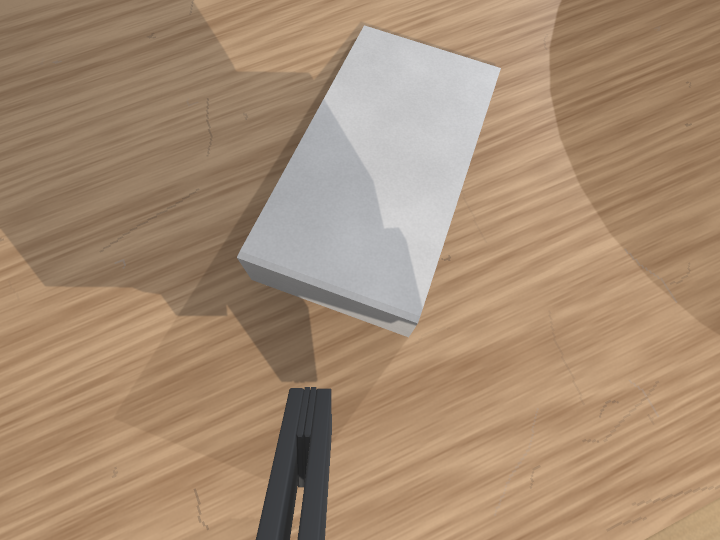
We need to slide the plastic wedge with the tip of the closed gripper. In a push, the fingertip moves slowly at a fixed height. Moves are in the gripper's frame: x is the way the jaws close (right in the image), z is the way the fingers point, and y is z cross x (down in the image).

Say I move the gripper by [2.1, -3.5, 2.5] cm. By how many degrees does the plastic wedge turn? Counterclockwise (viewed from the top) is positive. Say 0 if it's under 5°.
12
